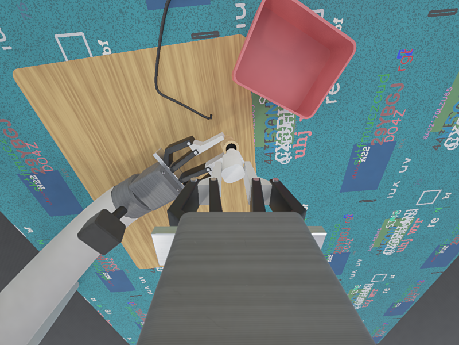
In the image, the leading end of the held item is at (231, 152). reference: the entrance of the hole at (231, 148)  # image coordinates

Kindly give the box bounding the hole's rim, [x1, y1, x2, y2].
[225, 143, 236, 154]
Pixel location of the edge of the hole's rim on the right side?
(236, 148)
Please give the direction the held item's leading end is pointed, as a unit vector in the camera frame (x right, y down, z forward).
[-0.02, -0.45, 0.90]
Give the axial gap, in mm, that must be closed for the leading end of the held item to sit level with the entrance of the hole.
Hard to tell at this size: about 0 to 7 mm. A closer look would help.
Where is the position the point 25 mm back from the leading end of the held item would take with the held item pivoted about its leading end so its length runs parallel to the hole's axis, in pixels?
(235, 159)
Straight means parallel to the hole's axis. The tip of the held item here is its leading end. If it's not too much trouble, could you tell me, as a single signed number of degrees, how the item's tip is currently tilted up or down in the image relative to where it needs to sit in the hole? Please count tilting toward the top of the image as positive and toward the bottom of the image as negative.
+3°
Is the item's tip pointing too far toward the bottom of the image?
No
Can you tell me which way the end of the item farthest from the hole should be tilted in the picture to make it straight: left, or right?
Right
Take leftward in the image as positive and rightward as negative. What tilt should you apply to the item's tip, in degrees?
9°
